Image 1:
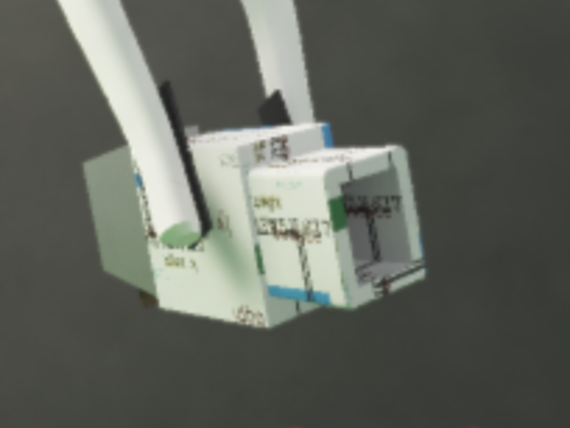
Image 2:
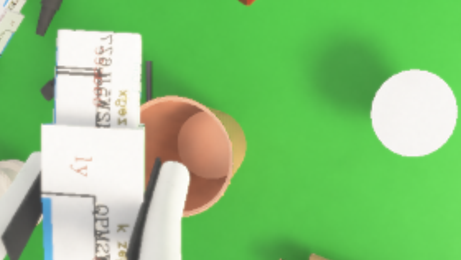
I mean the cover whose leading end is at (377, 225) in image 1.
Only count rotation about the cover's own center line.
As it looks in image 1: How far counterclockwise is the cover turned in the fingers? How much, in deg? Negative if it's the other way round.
13
